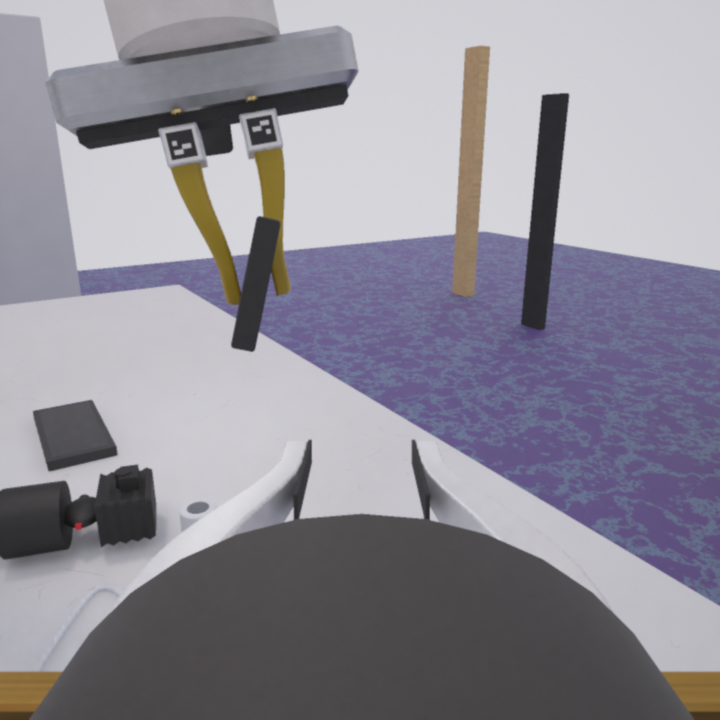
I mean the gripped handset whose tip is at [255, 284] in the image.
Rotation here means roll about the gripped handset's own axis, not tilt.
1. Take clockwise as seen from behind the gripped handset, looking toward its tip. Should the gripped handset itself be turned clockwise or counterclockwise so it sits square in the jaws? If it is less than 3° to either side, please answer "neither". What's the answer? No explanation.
Clockwise

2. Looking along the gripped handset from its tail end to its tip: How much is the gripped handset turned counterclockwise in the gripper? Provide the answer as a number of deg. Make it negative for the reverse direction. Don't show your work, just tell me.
24

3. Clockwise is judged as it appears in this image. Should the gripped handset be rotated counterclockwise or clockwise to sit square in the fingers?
Counterclockwise
